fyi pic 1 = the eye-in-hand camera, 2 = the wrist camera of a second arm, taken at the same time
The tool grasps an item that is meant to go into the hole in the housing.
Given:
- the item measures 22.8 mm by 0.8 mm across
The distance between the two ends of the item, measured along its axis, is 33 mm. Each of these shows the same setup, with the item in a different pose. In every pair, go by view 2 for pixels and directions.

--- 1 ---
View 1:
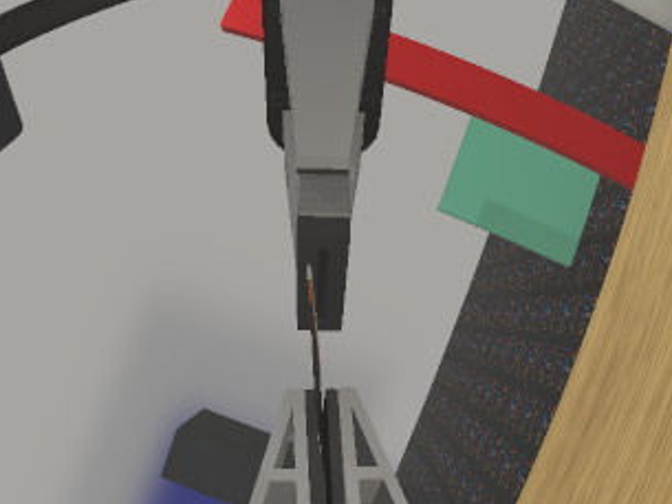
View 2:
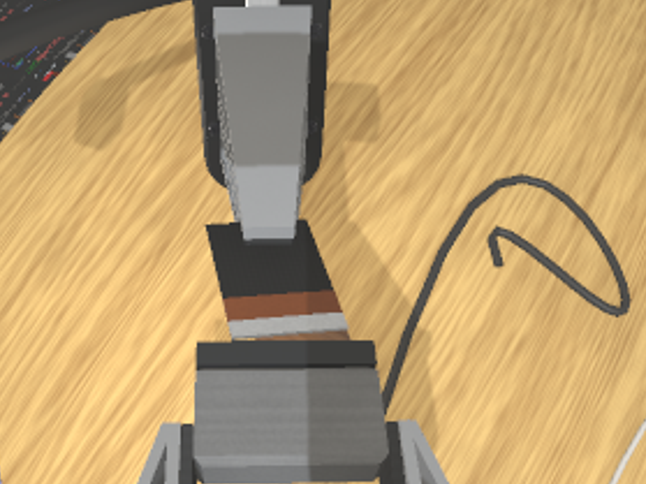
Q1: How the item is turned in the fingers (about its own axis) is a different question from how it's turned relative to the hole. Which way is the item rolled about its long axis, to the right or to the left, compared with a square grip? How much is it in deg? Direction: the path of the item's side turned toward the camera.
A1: 6.8° right
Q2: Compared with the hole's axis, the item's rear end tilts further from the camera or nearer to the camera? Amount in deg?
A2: 2.9° further
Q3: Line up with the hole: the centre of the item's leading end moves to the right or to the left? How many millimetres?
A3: 1.5 mm left
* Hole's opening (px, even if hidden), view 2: (284, 356)
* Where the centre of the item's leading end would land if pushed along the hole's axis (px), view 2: (292, 351)
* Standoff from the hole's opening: 4.2 mm

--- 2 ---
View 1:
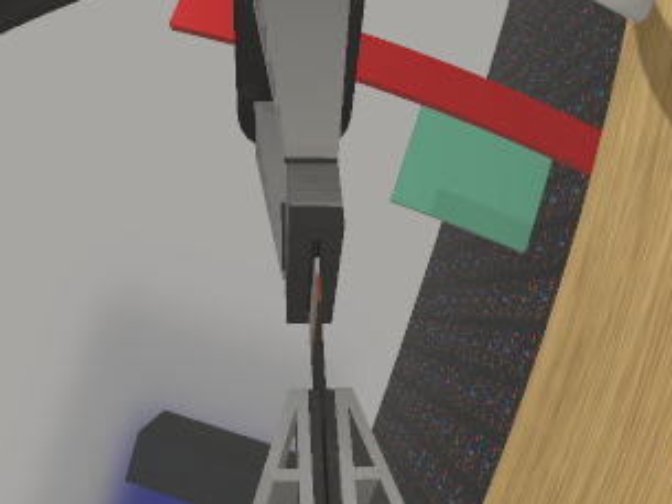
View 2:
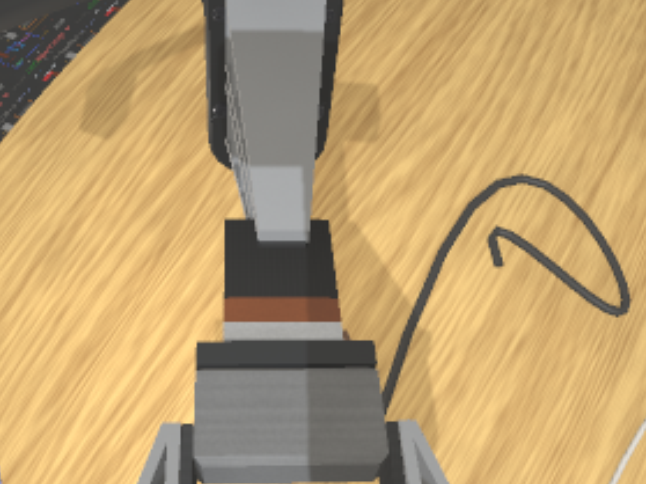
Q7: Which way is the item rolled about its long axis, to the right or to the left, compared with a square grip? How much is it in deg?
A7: 0.0°
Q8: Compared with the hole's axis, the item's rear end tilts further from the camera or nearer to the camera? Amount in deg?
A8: 0.0°
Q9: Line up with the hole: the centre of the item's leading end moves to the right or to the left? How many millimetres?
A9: 0.0 mm
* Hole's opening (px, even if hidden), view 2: (284, 356)
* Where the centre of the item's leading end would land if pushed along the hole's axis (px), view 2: (284, 356)
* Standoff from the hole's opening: 3.8 mm

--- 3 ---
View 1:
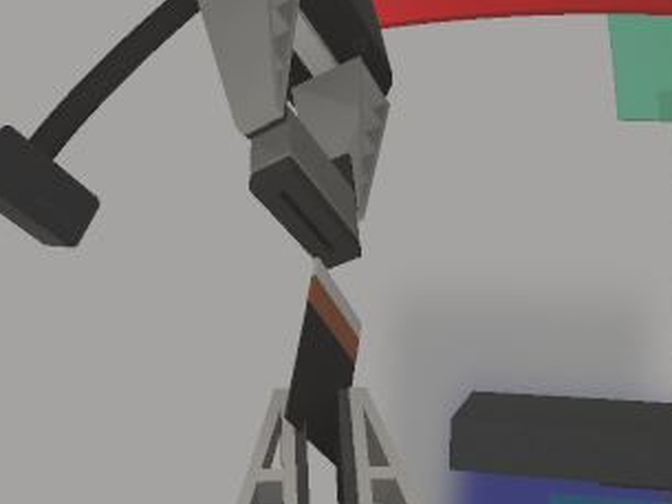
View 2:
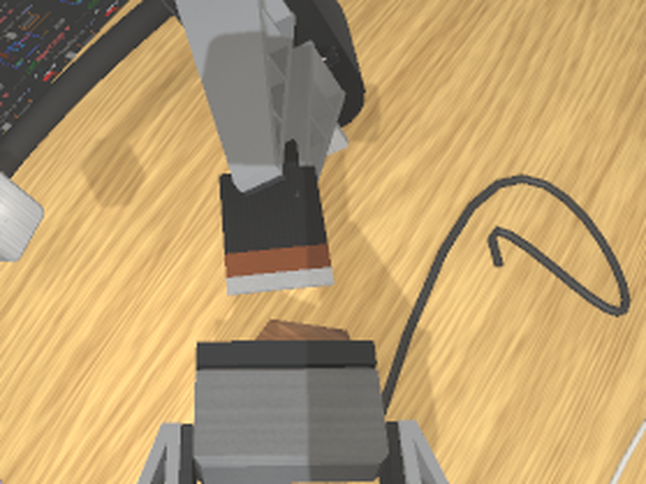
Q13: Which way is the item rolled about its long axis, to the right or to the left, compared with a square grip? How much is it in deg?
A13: 27.6° right
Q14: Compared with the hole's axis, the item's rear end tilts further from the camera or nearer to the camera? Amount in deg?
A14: 11.4° nearer
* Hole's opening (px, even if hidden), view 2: (284, 356)
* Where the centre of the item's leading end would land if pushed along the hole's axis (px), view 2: (285, 373)
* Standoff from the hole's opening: 21.2 mm
